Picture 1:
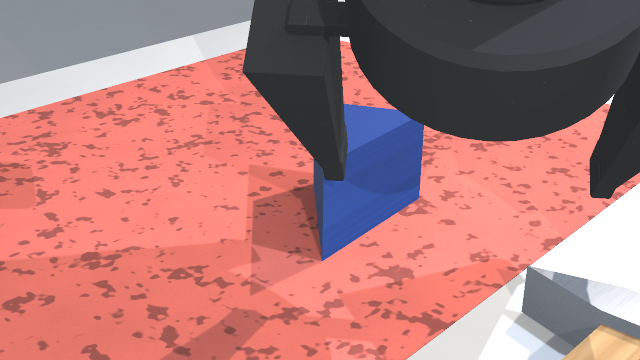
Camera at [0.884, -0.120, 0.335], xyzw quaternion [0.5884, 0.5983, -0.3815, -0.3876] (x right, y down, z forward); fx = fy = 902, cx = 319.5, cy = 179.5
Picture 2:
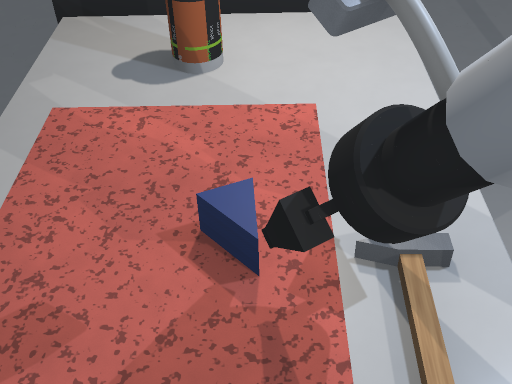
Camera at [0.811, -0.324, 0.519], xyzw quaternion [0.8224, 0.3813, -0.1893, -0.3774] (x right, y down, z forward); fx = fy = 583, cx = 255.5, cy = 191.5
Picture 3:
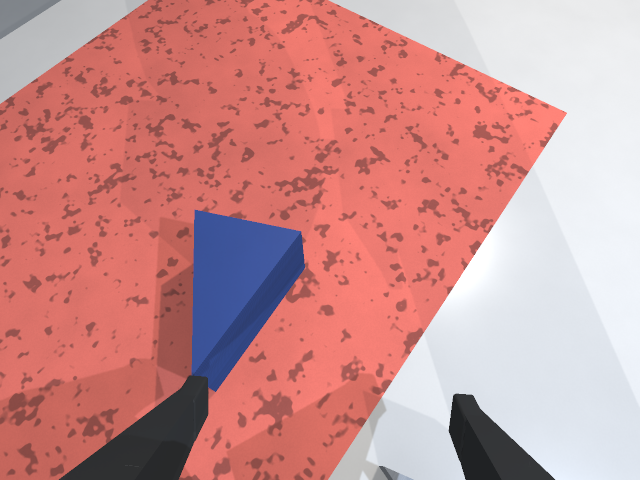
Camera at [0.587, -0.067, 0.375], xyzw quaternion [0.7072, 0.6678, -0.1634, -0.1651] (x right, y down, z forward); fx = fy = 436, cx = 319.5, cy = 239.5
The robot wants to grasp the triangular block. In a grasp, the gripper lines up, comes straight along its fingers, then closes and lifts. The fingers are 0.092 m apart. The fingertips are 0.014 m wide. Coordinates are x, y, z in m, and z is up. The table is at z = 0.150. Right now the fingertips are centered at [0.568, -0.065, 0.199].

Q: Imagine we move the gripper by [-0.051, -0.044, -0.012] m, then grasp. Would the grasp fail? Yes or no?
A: No
